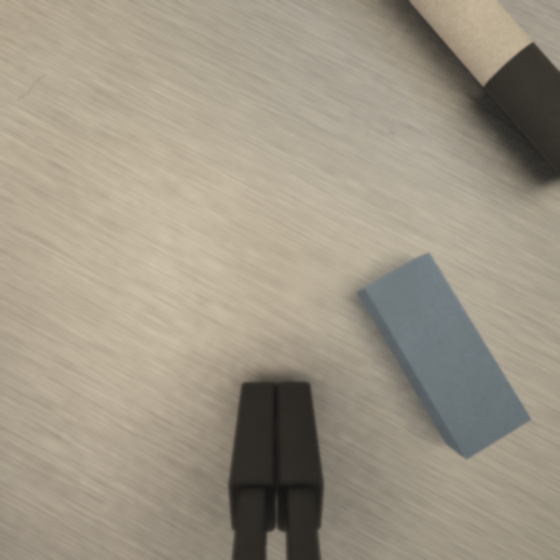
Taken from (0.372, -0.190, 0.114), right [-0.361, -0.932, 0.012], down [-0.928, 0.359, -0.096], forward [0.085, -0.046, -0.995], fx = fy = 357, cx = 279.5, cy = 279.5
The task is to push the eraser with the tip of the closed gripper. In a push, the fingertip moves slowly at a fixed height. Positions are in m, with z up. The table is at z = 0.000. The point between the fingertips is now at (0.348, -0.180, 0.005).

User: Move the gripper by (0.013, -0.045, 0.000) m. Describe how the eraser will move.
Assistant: It slides, and turns clockwise by about 30° (seen from above).
